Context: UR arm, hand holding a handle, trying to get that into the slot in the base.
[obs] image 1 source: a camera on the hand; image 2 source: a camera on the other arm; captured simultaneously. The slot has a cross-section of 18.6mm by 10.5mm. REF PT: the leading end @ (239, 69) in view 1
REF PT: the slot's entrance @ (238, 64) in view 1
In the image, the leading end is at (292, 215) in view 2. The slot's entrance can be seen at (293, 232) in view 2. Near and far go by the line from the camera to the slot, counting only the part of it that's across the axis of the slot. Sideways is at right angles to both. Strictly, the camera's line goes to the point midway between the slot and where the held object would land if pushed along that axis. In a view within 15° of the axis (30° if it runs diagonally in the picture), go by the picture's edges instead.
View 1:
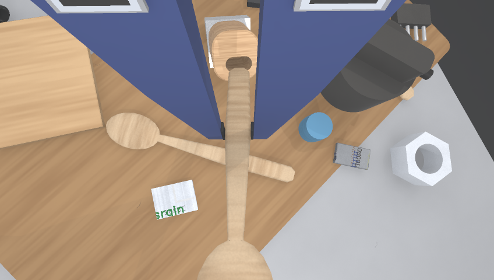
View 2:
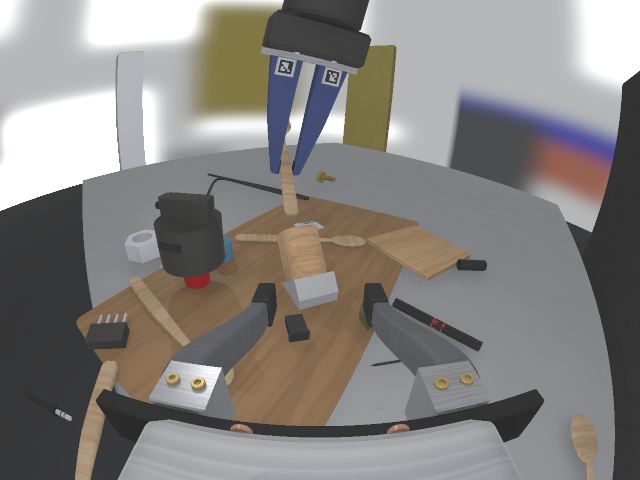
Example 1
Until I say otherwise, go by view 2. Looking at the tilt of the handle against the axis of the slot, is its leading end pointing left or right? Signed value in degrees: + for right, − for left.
-3

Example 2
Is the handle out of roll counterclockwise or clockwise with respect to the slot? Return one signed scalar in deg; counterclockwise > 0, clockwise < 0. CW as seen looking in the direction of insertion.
0

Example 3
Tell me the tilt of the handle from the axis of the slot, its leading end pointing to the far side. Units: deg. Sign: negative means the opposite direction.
-19

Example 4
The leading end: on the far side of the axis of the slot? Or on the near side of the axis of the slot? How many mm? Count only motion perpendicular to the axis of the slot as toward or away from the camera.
0.0 mm
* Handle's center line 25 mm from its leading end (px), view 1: (238, 94)
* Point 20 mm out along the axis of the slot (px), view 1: (243, 73)
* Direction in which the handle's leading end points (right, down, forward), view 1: [-0.01, -0.74, 0.67]
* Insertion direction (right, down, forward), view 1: [-0.17, -0.51, 0.84]
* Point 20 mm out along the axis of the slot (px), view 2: (288, 210)
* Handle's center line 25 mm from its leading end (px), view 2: (288, 193)
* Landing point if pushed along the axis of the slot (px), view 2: (295, 231)
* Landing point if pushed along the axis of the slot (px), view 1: (236, 63)
